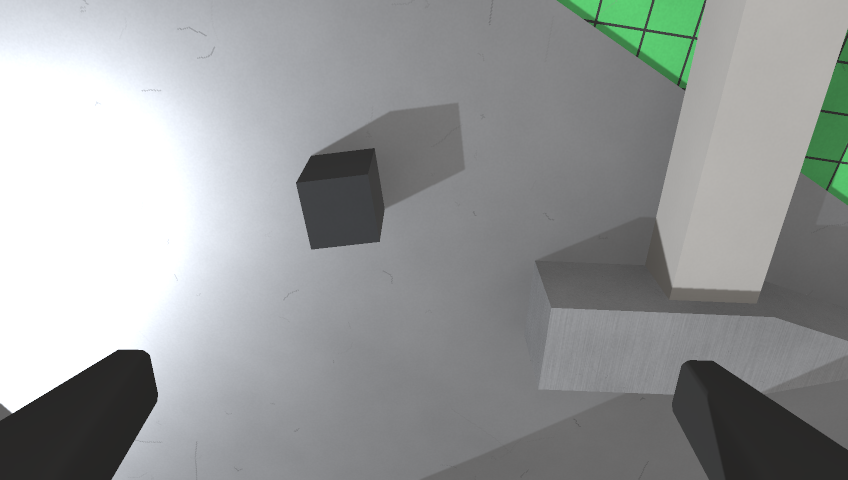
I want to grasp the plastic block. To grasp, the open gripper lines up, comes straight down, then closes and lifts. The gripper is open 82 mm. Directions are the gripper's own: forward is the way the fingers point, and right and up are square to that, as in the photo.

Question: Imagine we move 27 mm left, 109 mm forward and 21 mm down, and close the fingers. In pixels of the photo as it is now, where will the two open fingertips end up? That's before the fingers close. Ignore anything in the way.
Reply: (213, 216) and (460, 221)

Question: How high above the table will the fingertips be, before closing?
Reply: 5 mm

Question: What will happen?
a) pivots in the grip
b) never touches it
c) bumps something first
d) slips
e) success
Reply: e

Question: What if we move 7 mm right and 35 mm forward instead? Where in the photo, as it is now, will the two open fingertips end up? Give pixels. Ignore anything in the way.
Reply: (253, 269) and (645, 276)

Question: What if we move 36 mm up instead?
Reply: (107, 150) and (732, 164)

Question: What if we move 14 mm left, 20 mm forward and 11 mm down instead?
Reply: (132, 352) and (555, 360)

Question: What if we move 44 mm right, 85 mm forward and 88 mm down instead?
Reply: (424, 425) and (661, 429)
